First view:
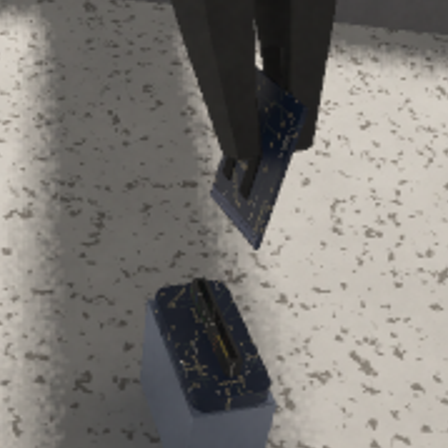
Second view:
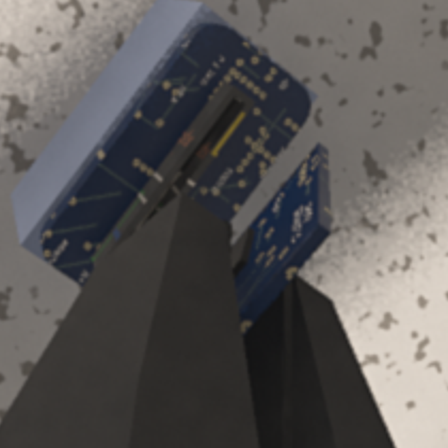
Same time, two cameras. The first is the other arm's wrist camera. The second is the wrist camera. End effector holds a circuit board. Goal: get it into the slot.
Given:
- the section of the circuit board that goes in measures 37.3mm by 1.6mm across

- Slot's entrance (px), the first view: (216, 318)
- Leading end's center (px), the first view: (232, 221)
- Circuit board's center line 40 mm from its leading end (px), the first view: (275, 94)
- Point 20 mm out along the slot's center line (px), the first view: (223, 274)
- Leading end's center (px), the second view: (237, 248)
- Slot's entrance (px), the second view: (175, 185)
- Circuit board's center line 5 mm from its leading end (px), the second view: (233, 258)
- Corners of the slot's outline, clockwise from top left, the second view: (234, 95), (246, 104), (117, 275), (105, 267)
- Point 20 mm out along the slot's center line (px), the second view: (200, 211)
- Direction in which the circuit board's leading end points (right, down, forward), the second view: [0.08, -0.22, 0.97]
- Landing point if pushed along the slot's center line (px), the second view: (176, 185)
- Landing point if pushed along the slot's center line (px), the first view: (216, 318)

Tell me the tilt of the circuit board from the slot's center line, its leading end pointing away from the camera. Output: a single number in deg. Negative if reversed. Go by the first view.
-18

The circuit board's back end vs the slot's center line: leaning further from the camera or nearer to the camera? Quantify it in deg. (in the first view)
Further, 18°

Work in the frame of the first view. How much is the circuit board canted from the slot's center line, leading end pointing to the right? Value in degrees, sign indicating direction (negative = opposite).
-8

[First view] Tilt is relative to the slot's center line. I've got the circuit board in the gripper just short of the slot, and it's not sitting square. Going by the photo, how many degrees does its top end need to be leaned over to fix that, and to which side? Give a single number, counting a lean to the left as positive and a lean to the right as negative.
8°
